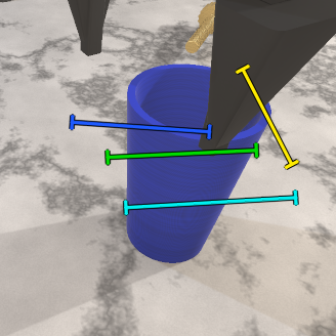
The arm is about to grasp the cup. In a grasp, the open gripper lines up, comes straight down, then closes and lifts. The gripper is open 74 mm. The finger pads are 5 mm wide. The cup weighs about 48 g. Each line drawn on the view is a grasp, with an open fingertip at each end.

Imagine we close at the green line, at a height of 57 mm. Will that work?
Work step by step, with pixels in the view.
Open fingertips: (107, 157) and (256, 150)
Way in: clear.
The fingers overlap it by 31 mm from their tips.
Width at the pads: 60 mm
Once gripped, the pads press on it about 5° from head-on.
Weight: about 48 g
Center of mass: (179, 175), 2 mm horizontally from the middle of where it's gripped
The pads can hold that.
Answer: Yes
